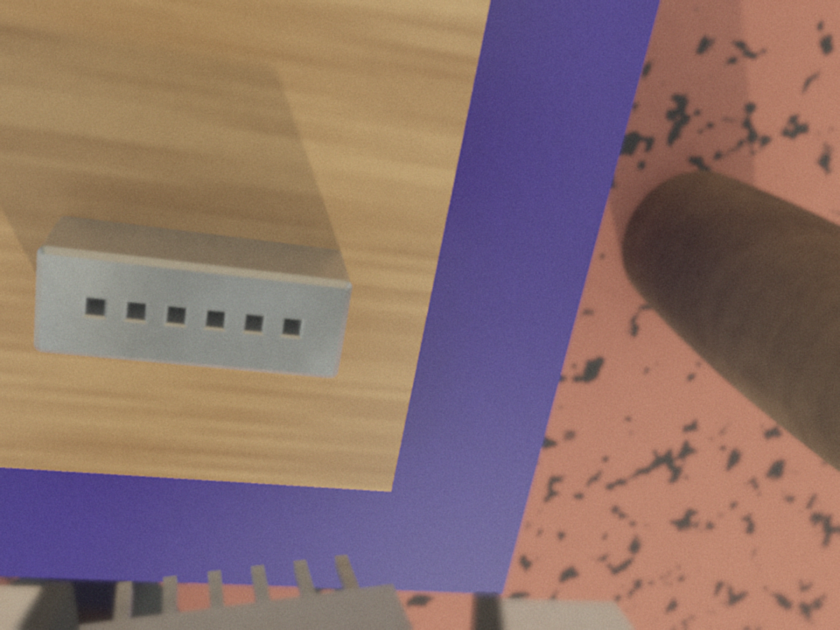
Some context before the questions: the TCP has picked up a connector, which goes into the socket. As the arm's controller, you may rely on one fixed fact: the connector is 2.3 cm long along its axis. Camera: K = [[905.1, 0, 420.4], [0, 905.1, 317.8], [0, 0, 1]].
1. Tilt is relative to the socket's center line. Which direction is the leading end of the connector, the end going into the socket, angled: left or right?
left

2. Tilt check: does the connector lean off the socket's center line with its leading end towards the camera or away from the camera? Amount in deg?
away, 9.5°

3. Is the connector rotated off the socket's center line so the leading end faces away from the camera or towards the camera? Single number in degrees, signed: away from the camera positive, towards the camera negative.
9.5

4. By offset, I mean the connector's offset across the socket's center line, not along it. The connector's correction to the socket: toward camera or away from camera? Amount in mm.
Toward camera, 12 mm.

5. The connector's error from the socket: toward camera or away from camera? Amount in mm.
Away from camera, 12 mm.

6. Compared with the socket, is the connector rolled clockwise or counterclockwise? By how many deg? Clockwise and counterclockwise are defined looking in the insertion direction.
counterclockwise, 8.4°

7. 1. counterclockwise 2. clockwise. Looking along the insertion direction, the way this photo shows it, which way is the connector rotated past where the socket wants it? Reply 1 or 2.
1

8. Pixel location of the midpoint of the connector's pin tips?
[236, 573]

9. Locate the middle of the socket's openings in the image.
[195, 318]

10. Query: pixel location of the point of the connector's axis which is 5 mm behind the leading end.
[242, 618]

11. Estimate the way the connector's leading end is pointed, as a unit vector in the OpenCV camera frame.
[-0.26, -0.23, 0.94]

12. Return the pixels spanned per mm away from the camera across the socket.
14.0

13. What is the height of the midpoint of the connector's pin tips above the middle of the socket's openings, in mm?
12 mm

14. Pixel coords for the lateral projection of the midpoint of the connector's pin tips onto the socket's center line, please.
[185, 399]

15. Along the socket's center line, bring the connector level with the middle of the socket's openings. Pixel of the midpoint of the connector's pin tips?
[237, 470]
